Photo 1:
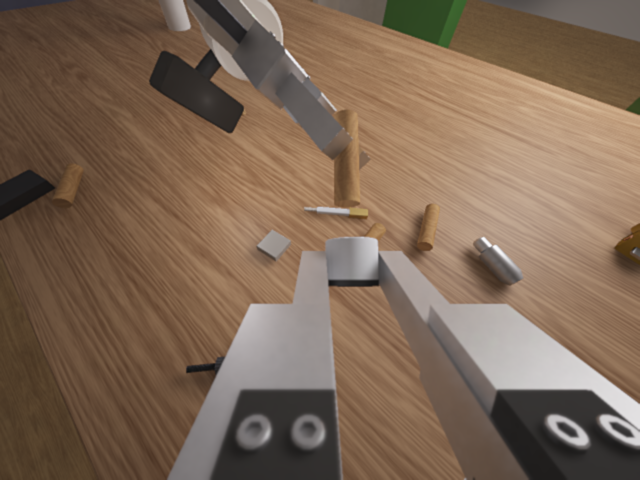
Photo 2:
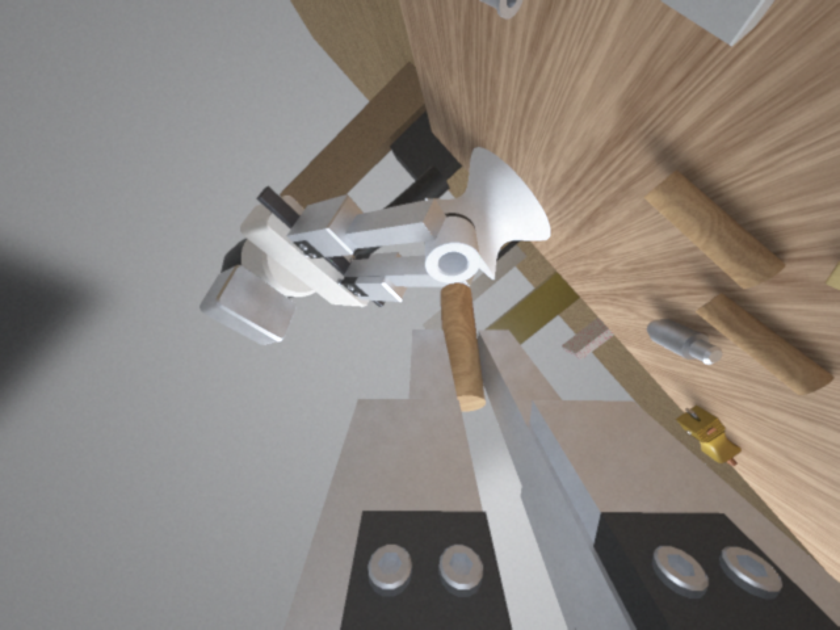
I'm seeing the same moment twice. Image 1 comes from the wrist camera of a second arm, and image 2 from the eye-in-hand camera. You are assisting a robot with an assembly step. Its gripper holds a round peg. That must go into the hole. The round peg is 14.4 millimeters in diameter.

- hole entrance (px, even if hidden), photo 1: (351, 241)
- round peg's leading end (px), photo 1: (347, 204)
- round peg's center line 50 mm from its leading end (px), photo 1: (345, 122)
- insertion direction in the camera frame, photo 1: [0.00, 0.99, -0.16]
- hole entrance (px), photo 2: (452, 264)
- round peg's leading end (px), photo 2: (455, 293)
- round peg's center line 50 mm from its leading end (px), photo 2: (464, 395)
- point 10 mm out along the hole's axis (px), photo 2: (453, 278)
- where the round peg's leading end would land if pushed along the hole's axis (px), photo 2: (452, 261)
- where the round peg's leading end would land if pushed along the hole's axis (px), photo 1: (347, 241)
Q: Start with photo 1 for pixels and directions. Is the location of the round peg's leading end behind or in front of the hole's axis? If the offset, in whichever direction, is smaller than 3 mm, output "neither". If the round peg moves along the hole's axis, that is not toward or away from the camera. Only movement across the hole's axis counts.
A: neither
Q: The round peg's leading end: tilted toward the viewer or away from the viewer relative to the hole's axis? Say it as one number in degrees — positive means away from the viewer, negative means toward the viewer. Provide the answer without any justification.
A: 0
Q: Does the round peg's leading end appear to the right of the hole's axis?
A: no
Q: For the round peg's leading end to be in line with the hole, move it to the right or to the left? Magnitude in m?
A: right, 0.0018 m
